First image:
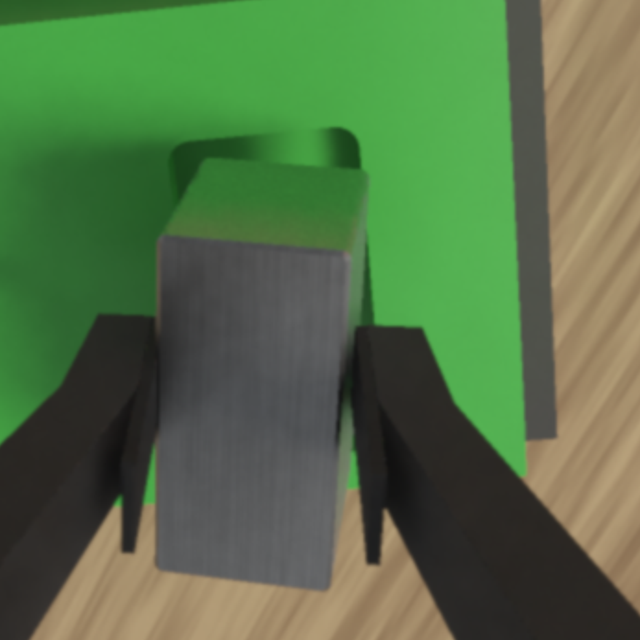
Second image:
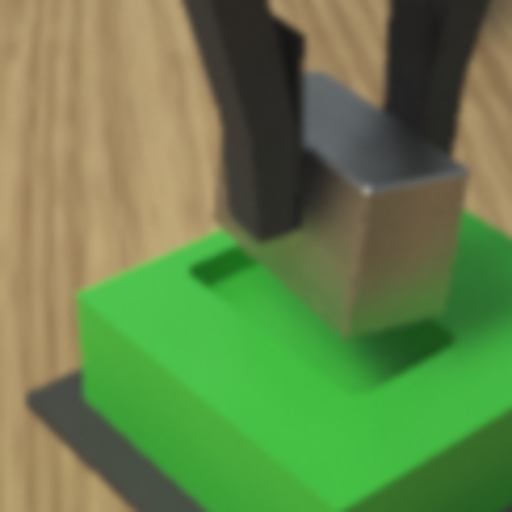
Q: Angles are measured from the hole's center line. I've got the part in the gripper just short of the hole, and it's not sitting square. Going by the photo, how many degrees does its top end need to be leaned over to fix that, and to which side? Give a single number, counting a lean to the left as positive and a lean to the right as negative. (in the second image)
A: 5°

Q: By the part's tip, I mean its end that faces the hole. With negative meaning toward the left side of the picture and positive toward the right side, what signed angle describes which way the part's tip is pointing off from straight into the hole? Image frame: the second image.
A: -5°

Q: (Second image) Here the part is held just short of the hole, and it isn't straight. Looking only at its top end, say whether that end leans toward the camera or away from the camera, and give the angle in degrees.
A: Away from the camera, 6°

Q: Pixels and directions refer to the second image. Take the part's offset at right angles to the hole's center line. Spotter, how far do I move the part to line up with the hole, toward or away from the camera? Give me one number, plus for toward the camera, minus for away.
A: -1.1 mm

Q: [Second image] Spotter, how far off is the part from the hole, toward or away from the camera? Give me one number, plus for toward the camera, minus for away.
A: +1.1 mm

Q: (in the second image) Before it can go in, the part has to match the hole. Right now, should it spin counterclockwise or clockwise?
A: counterclockwise

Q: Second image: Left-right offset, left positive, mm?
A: -0.8 mm

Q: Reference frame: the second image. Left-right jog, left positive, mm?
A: 0.8 mm

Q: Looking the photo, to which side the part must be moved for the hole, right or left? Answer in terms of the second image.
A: Left
